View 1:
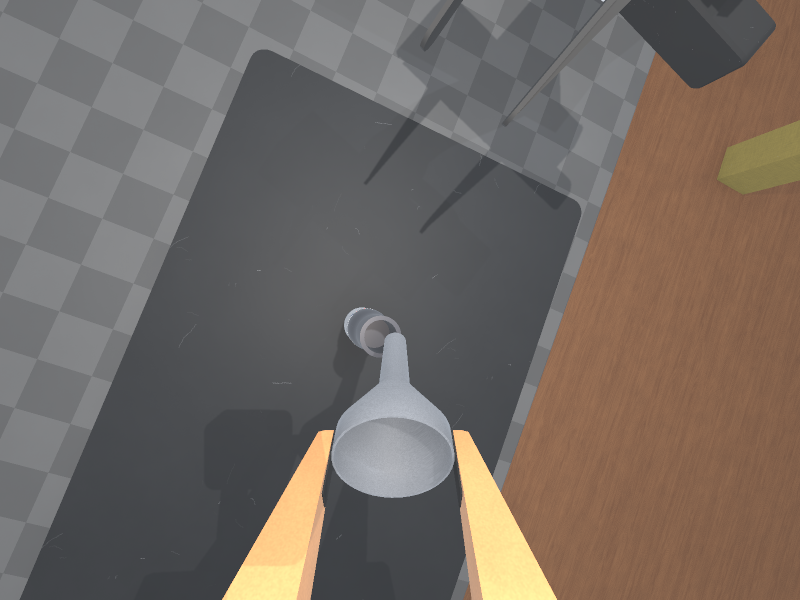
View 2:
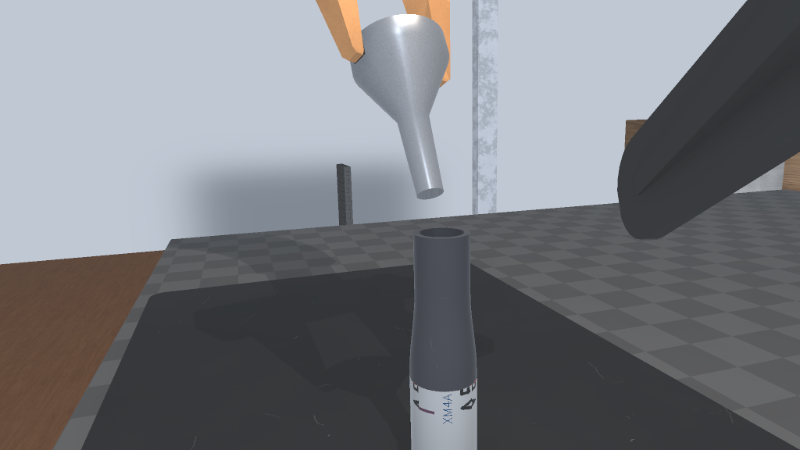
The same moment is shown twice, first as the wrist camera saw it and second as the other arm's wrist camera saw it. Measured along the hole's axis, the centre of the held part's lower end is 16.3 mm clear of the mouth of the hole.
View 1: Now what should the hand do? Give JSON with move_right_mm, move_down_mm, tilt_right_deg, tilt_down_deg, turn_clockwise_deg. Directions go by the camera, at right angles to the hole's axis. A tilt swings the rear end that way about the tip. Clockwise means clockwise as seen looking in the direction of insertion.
{"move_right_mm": -5.0, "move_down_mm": -1.1, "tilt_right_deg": 10, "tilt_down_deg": -29, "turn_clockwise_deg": 0}
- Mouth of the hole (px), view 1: (380, 336)
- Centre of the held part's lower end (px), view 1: (395, 341)
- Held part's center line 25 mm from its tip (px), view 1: (394, 373)
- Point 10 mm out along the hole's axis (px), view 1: (383, 338)
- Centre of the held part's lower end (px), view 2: (430, 193)
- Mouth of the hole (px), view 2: (441, 232)
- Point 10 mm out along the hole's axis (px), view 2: (441, 208)
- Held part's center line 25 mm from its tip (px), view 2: (417, 139)
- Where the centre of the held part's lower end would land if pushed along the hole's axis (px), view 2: (430, 233)
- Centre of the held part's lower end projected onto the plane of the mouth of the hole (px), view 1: (389, 338)
